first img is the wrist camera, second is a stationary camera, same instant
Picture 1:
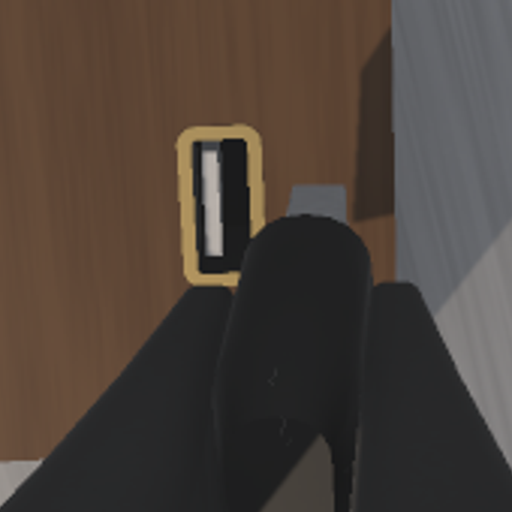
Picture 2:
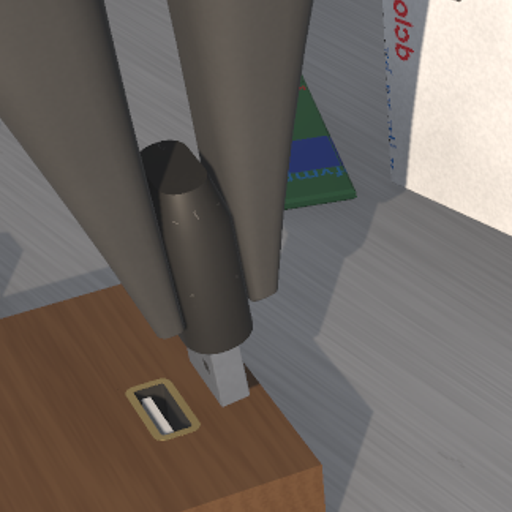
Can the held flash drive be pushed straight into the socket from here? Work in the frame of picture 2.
Not yet. Tilt the held flash drive's tail end 4.7 degrees to the right and 6.7 degrees further from the camera, pivoting on its leading end. Shift the held flash drive 8.8 mm to the left. Then slide it straight in.
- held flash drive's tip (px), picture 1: (322, 248)
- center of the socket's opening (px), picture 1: (222, 207)
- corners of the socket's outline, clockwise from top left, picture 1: (190, 140), (247, 138), (253, 272), (197, 274)
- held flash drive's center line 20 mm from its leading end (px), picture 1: (303, 364)
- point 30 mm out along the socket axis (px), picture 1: (217, 348)
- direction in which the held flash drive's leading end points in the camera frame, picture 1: [0.01, -0.41, 0.91]
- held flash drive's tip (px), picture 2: (219, 378)
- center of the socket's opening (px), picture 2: (162, 409)
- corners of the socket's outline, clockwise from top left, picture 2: (132, 392), (163, 382), (193, 426), (162, 436)
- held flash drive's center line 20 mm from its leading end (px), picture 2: (195, 273)
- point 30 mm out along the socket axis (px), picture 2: (137, 233)
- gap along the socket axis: 4.2 mm
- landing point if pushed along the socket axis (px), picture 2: (222, 401)
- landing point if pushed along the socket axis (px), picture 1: (320, 231)
